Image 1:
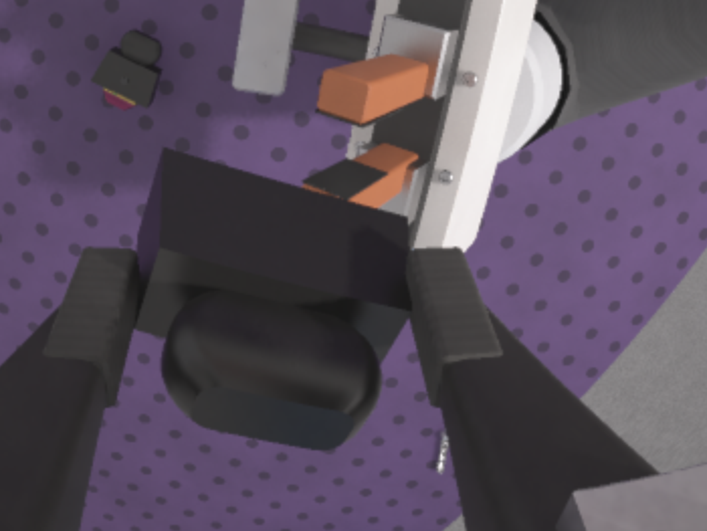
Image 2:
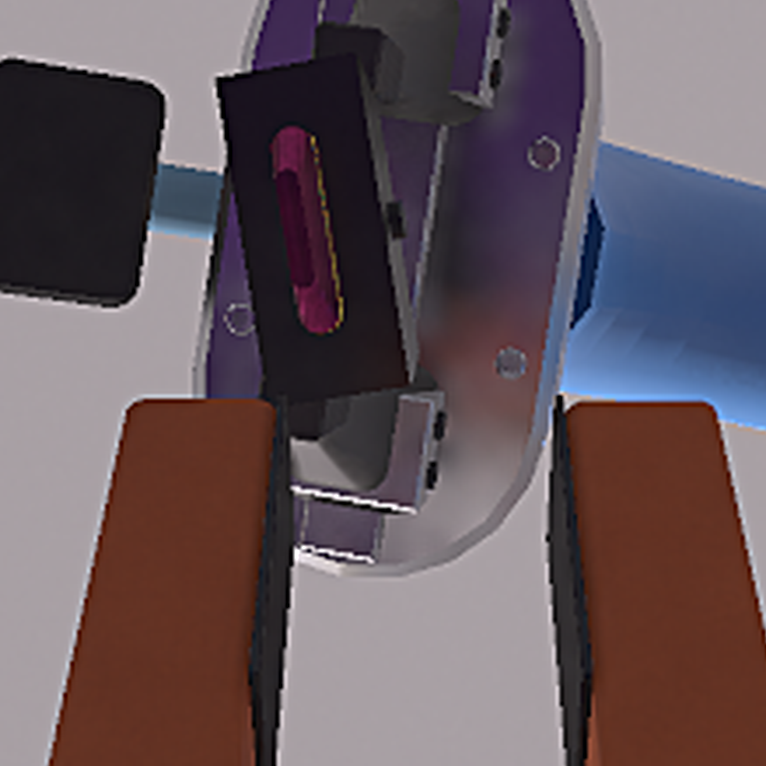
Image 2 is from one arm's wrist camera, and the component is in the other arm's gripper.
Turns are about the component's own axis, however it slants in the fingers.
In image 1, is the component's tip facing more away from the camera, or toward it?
away

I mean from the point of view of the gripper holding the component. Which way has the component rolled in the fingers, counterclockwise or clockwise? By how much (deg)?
clockwise, 19°

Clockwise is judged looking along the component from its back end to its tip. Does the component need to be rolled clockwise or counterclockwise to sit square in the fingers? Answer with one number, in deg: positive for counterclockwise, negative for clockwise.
+19

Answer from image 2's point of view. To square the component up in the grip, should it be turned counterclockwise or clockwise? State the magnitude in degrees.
clockwise, 19°
